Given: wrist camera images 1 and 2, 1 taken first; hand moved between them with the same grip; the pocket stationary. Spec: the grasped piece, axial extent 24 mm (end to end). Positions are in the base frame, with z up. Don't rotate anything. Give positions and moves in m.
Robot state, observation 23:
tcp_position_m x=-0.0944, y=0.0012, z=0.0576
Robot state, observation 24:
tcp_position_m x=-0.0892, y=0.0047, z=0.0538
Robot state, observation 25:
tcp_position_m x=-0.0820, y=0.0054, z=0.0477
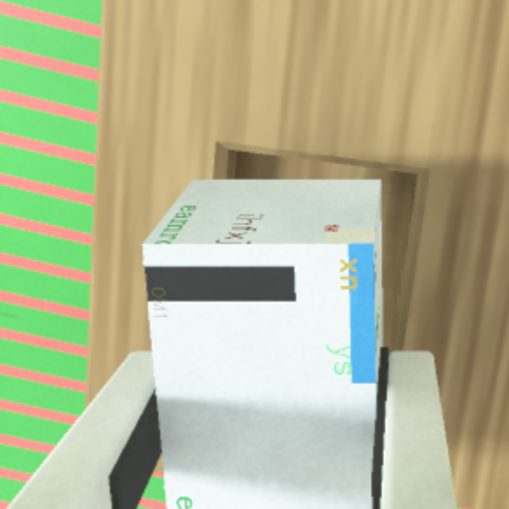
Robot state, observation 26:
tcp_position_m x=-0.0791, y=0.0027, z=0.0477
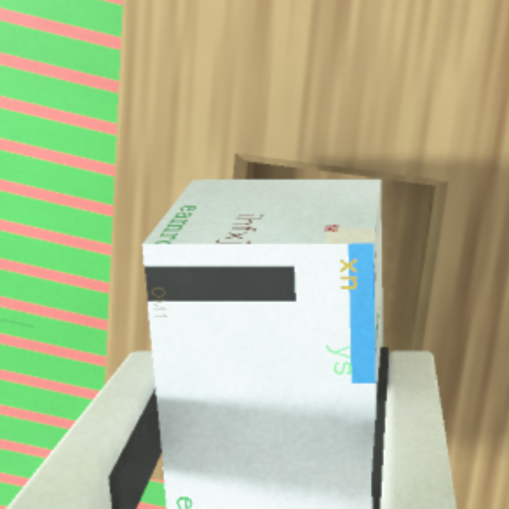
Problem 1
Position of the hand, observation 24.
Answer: x=-0.0892, y=0.0047, z=0.0538
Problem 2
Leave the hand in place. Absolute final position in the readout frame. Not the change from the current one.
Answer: x=-0.0791, y=0.0027, z=0.0477
